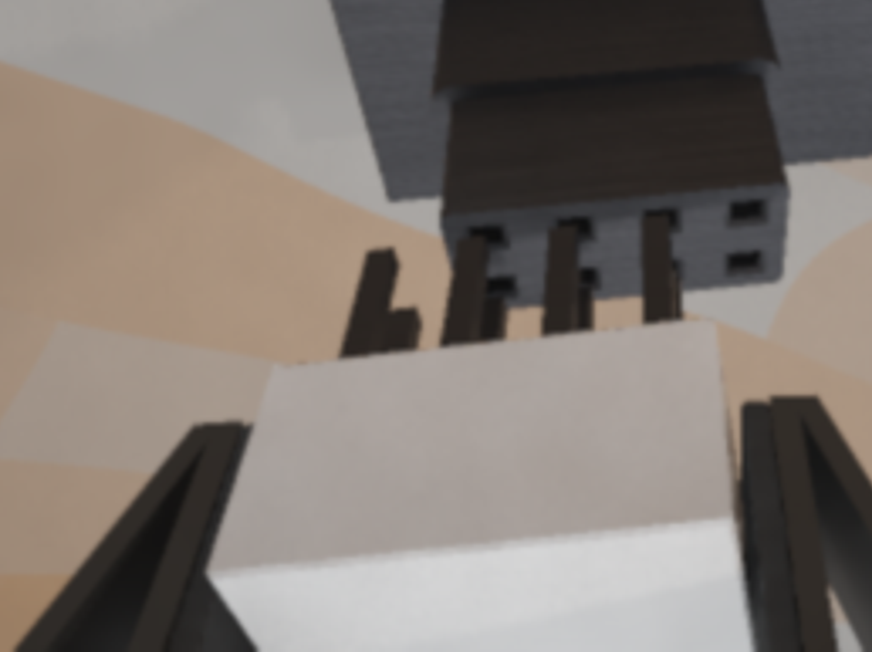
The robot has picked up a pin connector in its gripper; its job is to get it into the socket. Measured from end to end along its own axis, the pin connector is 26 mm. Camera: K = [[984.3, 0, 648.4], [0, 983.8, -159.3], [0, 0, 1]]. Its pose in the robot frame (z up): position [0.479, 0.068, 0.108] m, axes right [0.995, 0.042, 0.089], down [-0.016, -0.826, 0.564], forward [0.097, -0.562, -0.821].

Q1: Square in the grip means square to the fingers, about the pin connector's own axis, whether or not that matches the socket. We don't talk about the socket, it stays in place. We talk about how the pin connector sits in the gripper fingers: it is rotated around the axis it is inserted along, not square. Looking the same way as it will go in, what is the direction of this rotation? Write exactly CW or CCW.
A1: CCW
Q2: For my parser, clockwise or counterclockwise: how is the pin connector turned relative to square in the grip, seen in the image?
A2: counterclockwise
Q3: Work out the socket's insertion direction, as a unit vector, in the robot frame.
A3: [0.00, 0.00, -1.00]
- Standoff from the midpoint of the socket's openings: 3.4 mm
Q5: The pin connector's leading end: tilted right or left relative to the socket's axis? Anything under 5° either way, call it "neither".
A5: neither
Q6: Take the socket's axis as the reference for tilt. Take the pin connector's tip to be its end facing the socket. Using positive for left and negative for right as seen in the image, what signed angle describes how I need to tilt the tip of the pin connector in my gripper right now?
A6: 3.7°
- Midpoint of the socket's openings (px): (619, 251)
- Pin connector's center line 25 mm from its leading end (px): (497, 596)
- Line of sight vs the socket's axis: 57.1°
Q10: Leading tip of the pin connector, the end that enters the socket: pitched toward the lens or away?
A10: Away
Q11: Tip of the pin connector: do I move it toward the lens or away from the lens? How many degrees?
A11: Toward the lens, 5.7°
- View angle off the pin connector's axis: 52.4°
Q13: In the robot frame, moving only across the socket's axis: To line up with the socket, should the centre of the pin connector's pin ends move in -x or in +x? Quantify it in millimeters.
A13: +x, 8.5 mm
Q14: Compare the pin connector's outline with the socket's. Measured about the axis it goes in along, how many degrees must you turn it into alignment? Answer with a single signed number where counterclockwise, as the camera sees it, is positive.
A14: -5.9 degrees
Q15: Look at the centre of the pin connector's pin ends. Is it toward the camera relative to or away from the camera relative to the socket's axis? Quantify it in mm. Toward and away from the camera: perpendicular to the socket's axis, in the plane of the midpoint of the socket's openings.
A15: Toward, 3.1 mm
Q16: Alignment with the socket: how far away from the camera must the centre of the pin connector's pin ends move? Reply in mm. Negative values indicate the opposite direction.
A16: +3.1
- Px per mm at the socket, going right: 10.6
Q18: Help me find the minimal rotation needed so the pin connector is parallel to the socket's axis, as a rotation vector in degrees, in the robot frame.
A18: [6, 4, 0]
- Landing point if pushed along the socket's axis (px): (528, 237)
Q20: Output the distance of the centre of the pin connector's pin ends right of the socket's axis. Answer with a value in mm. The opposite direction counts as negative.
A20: -8.4
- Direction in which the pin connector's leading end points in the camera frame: [-0.03, -0.48, 0.88]
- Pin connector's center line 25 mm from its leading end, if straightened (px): (523, 611)
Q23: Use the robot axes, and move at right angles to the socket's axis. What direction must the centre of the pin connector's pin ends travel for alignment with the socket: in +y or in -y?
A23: -y
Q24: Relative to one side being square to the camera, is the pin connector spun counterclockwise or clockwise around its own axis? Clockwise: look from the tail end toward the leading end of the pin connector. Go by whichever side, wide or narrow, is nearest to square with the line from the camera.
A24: Counterclockwise
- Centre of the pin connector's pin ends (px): (528, 271)
